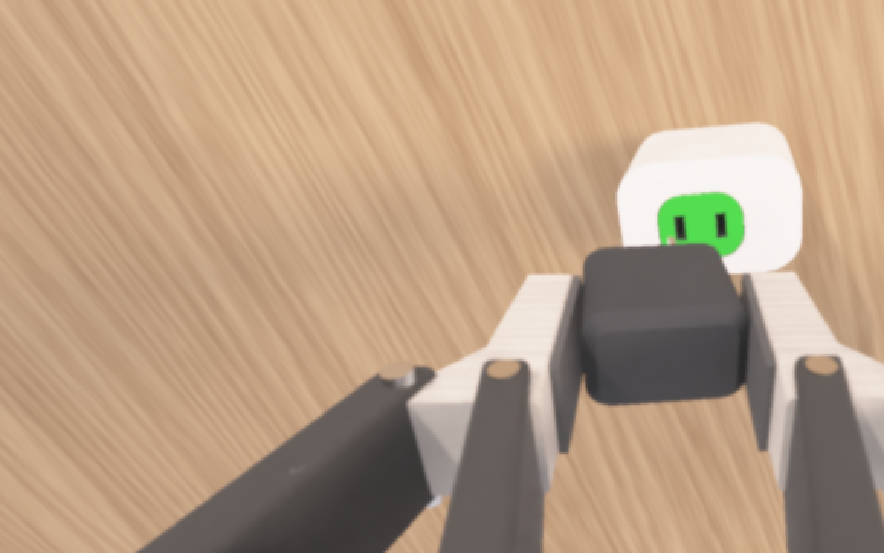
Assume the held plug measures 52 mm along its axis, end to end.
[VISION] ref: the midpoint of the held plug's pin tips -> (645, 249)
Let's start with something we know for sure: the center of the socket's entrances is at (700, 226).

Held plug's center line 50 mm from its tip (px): (667, 360)
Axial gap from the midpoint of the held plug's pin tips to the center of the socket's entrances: 36.8 mm
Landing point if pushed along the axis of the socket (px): (660, 200)
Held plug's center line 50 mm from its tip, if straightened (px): (611, 360)
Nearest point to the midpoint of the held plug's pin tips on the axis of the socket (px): (694, 279)

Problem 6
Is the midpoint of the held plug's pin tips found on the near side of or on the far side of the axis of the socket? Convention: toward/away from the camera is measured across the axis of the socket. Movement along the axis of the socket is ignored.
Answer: Near side

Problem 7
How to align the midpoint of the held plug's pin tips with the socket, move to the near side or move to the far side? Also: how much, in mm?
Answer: Far side, 5.7 mm

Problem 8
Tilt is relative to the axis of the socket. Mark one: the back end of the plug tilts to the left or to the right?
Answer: right

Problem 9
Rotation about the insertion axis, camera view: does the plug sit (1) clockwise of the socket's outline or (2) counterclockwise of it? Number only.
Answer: 1

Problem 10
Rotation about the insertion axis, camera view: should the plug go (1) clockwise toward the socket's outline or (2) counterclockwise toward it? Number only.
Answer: 2
